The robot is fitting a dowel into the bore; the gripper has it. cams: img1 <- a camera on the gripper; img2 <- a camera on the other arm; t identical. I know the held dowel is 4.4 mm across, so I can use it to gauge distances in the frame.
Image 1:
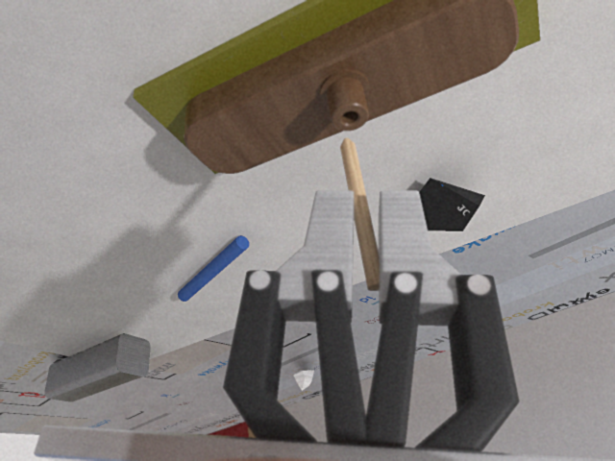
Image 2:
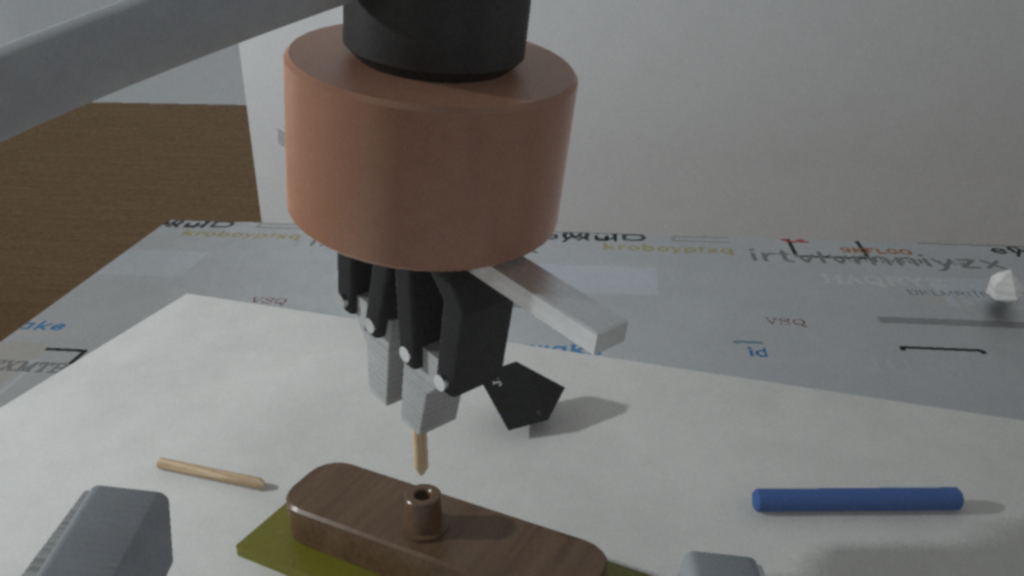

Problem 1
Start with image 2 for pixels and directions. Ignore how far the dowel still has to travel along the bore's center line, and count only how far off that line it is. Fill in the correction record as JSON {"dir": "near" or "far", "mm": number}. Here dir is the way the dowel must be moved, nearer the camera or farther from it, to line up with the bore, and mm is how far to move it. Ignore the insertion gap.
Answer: {"dir": "far", "mm": 3.0}
